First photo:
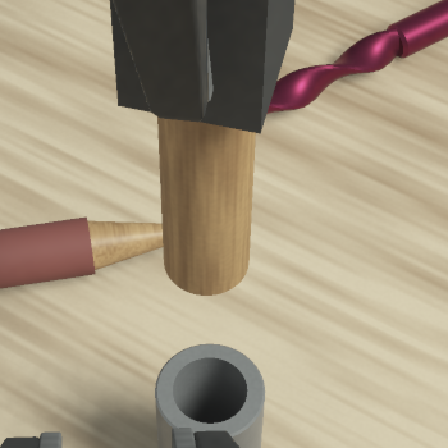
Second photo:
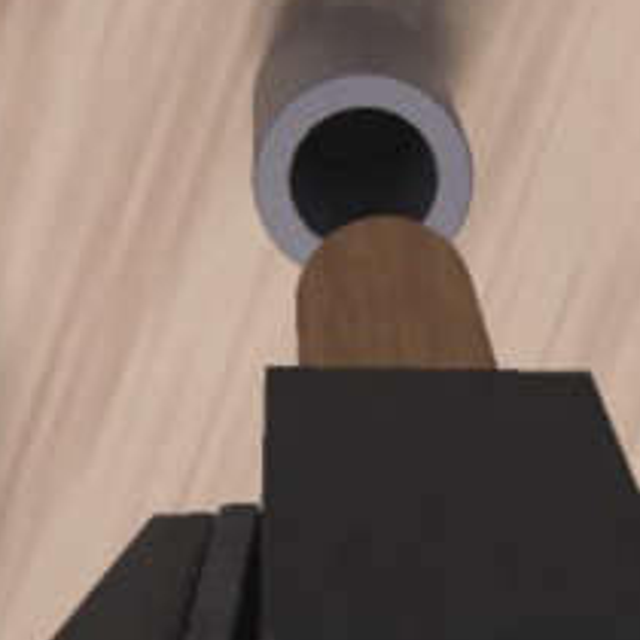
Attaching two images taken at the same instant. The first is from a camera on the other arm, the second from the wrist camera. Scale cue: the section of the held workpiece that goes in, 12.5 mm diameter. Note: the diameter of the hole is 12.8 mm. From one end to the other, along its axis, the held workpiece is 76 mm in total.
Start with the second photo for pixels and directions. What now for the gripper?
Shift the held workpiece 0.7 mm down in the image. Then guide it straight in.
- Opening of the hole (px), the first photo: (209, 390)
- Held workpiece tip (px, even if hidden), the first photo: (206, 262)
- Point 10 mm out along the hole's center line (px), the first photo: (210, 360)
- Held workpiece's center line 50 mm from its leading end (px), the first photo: (207, 19)
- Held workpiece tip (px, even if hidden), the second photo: (384, 300)
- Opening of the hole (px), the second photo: (363, 179)
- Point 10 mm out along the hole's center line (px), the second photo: (368, 209)
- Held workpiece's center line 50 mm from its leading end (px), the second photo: (432, 579)
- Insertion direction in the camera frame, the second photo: [-0.10, -0.23, 0.97]
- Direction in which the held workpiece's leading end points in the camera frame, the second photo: [-0.10, -0.23, 0.97]
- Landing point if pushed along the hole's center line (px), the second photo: (362, 171)
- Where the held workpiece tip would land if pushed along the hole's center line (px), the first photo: (205, 389)
